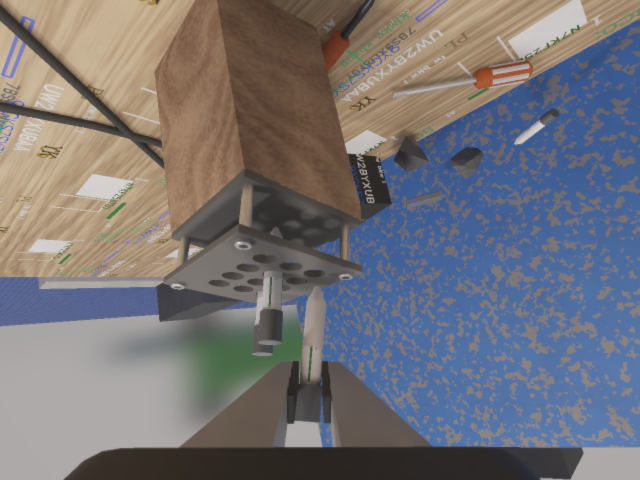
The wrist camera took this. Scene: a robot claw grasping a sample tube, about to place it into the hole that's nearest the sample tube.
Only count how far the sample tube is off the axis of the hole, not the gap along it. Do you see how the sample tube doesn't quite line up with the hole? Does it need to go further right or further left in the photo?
It needs to go further left.
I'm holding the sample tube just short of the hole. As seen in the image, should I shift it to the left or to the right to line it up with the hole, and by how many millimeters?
To the left, 1 mm
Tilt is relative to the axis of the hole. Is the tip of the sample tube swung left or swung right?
It's swung right.
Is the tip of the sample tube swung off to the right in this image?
Yes.
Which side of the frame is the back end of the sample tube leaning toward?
Left
